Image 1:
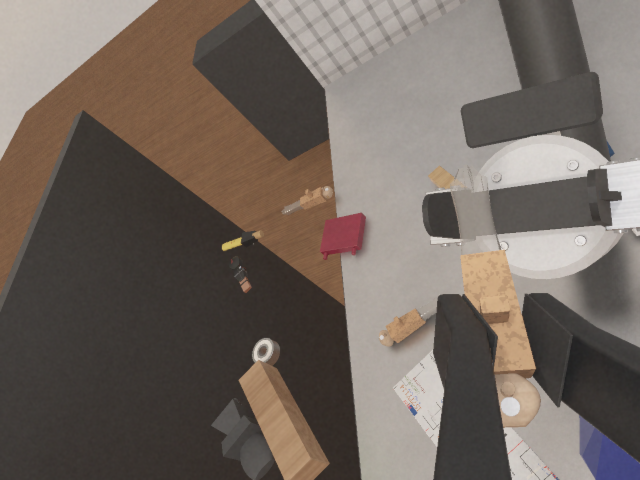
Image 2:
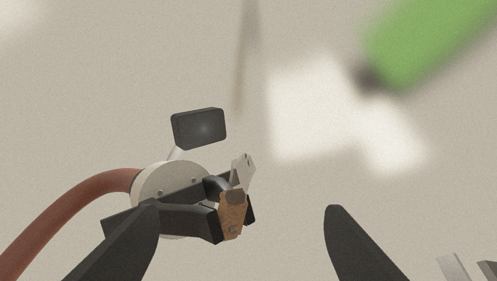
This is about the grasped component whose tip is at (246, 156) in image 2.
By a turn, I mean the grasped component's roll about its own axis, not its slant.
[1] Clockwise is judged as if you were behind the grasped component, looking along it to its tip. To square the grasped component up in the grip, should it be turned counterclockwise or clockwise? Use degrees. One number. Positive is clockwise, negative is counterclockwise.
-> 19
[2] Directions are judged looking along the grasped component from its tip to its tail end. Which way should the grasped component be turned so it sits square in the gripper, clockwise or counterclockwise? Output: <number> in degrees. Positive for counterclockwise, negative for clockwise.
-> 19
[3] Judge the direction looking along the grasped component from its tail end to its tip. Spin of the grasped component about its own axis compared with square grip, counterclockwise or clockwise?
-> counterclockwise
